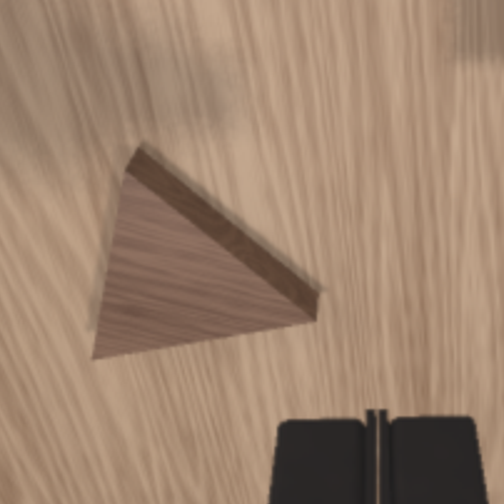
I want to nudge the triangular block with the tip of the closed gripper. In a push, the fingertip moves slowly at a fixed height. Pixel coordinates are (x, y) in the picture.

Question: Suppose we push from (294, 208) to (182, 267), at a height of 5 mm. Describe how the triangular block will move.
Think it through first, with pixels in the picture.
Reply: In the picture, it goes mostly left.
The center of mass is at (184, 275). Projected to the push's height, it's at (185, 270).
The push's line passes through the center of mass.
Pushing left, through the center of mass, slides it with almost no turn.
Answer: It slides along with almost no turn.
